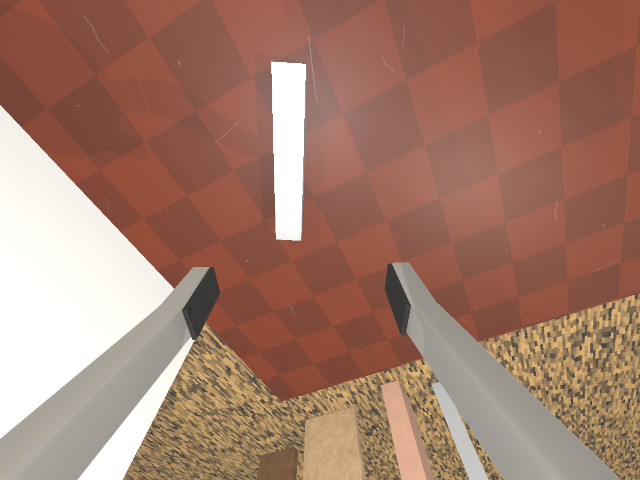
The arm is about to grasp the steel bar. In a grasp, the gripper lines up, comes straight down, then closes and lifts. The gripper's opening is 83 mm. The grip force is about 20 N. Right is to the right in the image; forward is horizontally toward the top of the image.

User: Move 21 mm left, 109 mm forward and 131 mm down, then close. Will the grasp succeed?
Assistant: No.

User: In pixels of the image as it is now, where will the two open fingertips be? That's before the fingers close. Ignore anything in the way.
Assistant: (221, 53) and (333, 50)

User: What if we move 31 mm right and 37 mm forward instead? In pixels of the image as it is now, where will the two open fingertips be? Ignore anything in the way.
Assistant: (274, 208) and (469, 204)

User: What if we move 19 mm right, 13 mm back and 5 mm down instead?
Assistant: (261, 294) and (417, 291)

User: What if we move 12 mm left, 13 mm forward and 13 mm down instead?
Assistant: (198, 243) and (360, 239)

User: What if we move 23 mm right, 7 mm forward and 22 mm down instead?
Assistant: (270, 245) and (419, 242)

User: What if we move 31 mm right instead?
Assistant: (281, 279) and (449, 276)

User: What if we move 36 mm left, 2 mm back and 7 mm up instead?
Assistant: (137, 292) and (313, 288)

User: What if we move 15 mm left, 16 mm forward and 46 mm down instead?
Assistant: (212, 214) and (346, 211)

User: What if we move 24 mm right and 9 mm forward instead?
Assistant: (265, 264) and (439, 260)
